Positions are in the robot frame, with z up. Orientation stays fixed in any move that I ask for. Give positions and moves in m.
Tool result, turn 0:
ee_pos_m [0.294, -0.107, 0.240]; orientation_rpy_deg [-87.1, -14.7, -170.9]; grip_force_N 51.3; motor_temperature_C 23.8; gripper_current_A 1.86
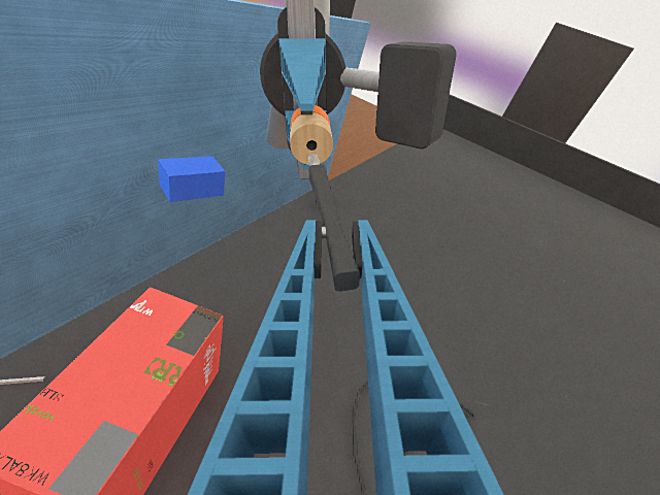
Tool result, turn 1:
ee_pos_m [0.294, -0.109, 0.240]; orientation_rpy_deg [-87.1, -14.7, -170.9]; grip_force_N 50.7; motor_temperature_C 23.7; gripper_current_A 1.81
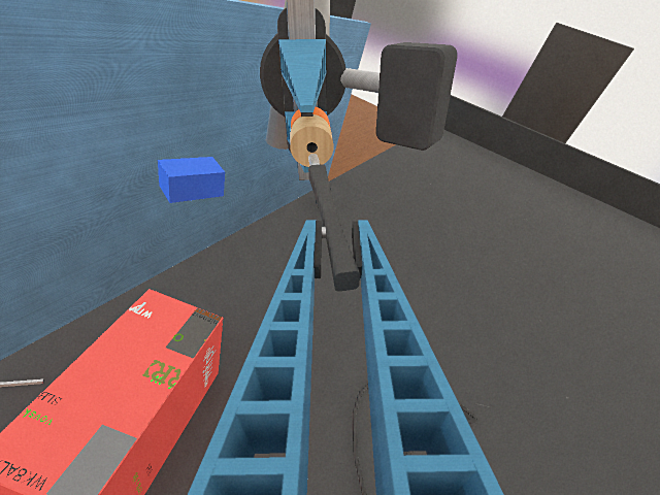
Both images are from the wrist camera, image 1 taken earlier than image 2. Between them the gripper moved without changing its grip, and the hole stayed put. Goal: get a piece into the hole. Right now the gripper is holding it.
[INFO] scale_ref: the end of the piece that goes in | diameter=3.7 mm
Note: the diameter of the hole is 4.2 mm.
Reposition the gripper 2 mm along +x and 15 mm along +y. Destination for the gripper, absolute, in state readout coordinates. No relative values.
[0.296, -0.094, 0.240]

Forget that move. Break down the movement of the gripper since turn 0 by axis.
[0.000, -0.002, 0.000]
